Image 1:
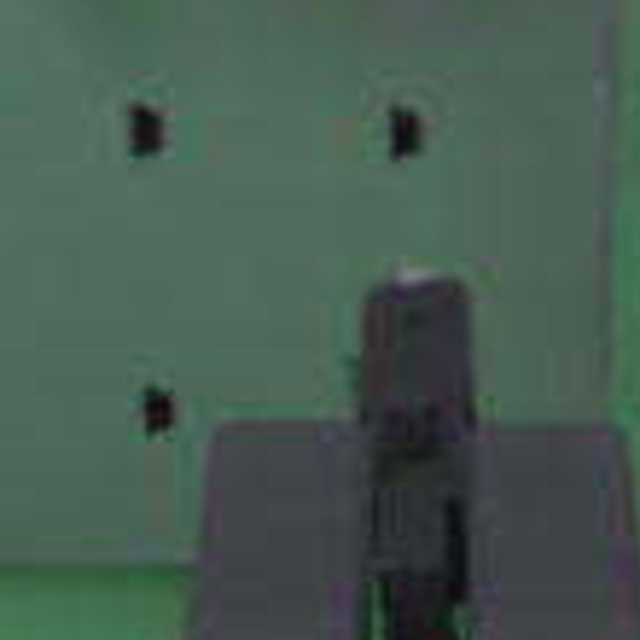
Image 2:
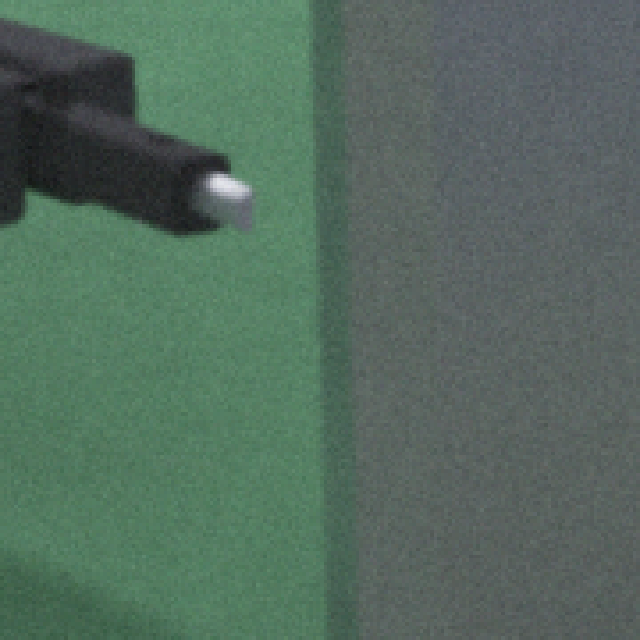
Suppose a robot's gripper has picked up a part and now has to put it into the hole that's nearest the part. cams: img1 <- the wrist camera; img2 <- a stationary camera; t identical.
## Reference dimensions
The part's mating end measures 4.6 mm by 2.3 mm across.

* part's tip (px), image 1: (419, 291)
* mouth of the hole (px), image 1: (405, 133)
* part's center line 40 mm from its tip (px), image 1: (418, 588)
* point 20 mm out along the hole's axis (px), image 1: (403, 242)
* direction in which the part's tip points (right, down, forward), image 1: [0.01, -0.40, 0.92]
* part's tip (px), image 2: (244, 212)
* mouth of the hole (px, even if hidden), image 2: (445, 270)
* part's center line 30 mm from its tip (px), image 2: (58, 141)
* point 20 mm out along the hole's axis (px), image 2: (306, 226)
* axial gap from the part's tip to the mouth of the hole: 28.0 mm
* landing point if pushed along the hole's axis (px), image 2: (436, 273)
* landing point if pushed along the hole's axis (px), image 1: (420, 133)

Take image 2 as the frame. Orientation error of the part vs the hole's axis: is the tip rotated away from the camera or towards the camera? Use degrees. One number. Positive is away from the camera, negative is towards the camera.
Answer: 1

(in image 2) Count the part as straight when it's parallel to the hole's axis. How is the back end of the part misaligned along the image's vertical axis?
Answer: Tilted up

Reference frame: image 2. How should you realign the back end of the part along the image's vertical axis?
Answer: Tilt it down

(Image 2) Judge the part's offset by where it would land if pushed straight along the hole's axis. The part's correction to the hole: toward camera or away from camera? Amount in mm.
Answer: Away from camera, 1.1 mm.
